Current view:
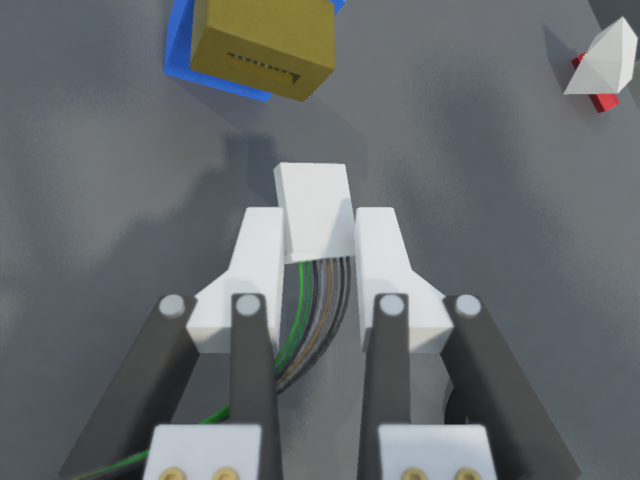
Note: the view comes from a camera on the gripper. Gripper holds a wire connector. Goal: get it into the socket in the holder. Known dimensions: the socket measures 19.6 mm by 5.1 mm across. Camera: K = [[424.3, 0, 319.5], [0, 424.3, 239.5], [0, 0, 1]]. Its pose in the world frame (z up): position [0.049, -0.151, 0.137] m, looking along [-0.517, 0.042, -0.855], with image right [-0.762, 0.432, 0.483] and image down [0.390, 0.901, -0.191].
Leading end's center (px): (309, 165)
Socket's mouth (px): (262, 69)
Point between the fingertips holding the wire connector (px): (319, 223)
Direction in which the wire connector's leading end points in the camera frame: [-0.15, -0.98, 0.13]
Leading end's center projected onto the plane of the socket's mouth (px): (310, 87)
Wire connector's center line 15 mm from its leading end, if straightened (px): (309, 221)
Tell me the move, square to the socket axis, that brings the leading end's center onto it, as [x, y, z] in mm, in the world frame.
[12.5, -7.1, 1.2]
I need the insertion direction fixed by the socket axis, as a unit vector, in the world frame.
[-0.49, -0.87, 0.00]
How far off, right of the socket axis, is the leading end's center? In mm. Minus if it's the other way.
12.7
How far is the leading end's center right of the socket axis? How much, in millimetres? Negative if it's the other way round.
12.7
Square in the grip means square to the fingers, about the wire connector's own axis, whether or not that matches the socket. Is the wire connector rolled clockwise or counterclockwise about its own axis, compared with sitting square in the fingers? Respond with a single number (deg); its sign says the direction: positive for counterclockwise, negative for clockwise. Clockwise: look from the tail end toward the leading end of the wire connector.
-29
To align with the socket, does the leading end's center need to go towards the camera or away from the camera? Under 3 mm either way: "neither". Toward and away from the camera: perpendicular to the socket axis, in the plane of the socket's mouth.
Towards
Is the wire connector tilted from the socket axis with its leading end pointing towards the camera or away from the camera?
Towards
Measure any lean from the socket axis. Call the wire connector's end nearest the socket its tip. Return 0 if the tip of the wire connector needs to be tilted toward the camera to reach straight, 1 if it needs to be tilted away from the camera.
1
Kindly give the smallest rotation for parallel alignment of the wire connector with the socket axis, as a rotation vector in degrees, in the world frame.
[0, 0, -10]
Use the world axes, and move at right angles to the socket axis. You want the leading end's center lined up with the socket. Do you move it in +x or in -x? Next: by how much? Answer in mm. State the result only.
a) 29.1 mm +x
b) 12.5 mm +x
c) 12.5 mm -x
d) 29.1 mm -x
b
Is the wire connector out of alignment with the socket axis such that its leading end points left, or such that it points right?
Left
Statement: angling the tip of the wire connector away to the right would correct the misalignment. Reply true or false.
true
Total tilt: 10°
